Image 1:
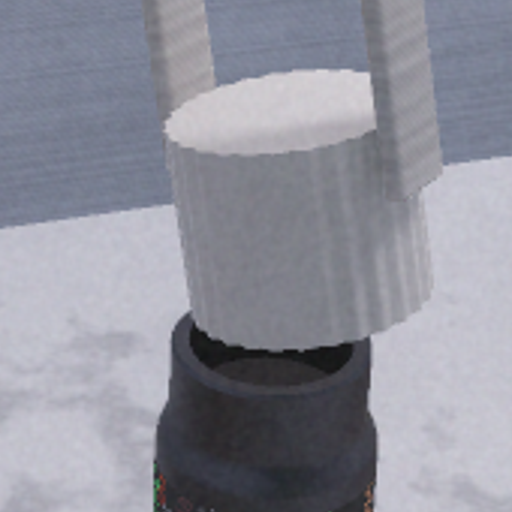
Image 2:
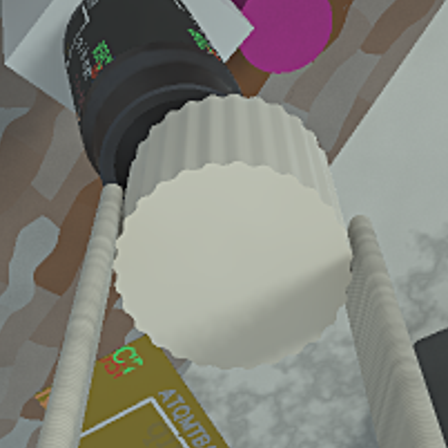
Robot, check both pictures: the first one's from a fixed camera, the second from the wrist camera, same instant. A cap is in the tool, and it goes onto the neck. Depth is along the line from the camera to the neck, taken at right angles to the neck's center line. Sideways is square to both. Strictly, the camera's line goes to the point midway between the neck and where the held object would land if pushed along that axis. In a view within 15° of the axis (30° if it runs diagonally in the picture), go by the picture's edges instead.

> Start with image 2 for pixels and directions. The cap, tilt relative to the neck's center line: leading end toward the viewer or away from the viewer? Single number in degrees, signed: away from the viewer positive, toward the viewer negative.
7
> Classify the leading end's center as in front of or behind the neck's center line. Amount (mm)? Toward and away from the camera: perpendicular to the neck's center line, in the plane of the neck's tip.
behind, 4 mm
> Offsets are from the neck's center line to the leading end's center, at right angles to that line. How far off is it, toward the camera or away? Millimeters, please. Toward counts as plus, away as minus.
-4 mm
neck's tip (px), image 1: x=271, y=339
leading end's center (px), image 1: x=312, y=296
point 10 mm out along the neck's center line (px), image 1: x=274, y=277
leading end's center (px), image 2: x=228, y=189
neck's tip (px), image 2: x=179, y=161
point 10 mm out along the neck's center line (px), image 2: x=191, y=187
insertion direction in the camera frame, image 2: [-0.12, -0.45, 0.89]
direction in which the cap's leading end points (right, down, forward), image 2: [0.10, -0.42, 0.90]
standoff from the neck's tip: 10 mm
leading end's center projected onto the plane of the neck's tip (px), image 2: x=216, y=164
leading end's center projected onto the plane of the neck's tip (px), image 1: x=309, y=357
